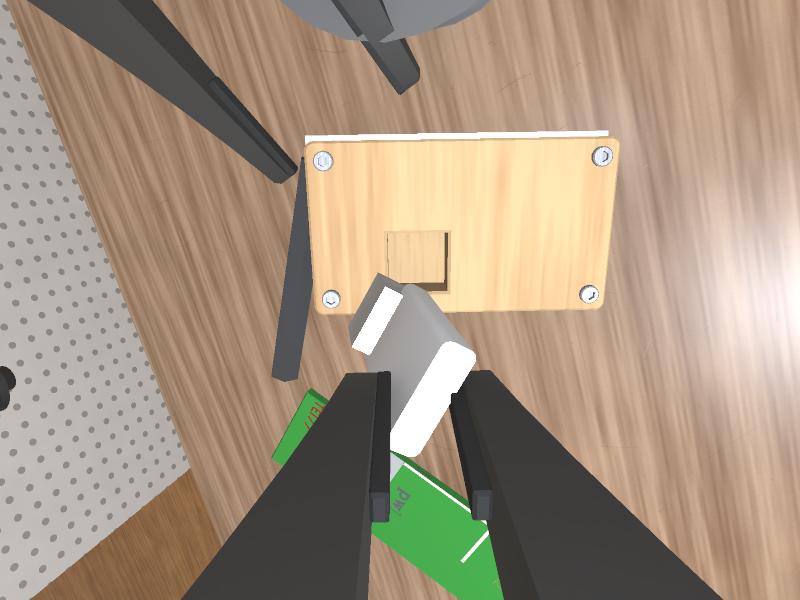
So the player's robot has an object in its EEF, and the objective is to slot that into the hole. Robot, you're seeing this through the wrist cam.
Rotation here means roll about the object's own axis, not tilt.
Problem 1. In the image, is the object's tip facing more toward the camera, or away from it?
away
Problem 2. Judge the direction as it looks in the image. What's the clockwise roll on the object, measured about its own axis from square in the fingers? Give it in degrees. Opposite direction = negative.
30
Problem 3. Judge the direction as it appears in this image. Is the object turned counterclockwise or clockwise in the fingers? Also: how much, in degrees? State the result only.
clockwise, 30°
